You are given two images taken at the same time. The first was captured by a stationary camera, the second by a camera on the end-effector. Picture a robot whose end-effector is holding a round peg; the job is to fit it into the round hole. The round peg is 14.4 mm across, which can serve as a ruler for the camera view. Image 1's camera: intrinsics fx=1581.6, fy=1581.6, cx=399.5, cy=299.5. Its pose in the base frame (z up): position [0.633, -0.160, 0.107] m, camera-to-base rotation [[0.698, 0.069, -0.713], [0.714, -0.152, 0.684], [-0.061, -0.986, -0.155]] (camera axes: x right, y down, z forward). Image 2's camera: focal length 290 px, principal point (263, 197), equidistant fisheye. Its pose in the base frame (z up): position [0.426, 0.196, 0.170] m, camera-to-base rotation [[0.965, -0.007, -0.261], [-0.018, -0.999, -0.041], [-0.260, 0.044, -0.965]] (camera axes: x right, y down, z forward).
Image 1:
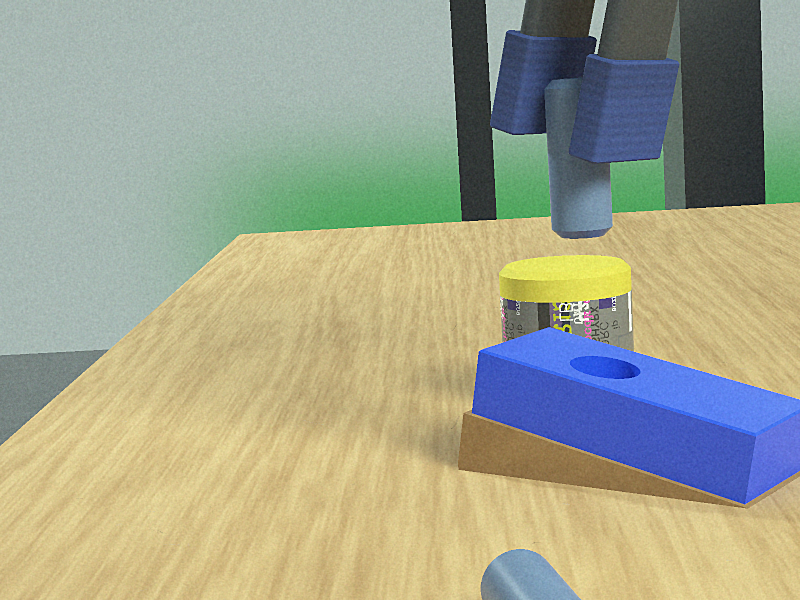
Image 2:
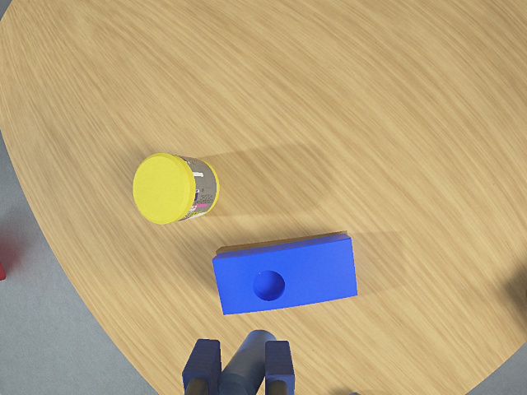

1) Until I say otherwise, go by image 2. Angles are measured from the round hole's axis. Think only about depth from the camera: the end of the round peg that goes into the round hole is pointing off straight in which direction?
Toward the camera

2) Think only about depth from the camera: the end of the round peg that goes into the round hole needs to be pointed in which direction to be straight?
Away from the camera

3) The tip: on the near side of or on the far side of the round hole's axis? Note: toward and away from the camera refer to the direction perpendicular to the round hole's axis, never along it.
Far side

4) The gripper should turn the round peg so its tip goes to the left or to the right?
So the tip goes to the left.
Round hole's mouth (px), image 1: (605, 367)
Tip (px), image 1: (582, 235)
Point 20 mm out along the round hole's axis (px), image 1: (615, 289)
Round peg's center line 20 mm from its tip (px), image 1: (578, 151)
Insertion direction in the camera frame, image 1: [-0.09, 0.96, 0.27]
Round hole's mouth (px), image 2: (268, 285)
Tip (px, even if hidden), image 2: (263, 341)
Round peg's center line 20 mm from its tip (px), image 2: (248, 366)
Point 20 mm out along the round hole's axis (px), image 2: (266, 298)
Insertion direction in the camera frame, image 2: [0.07, -0.01, 1.00]
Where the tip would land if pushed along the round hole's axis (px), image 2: (267, 311)
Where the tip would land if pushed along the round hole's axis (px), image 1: (564, 375)
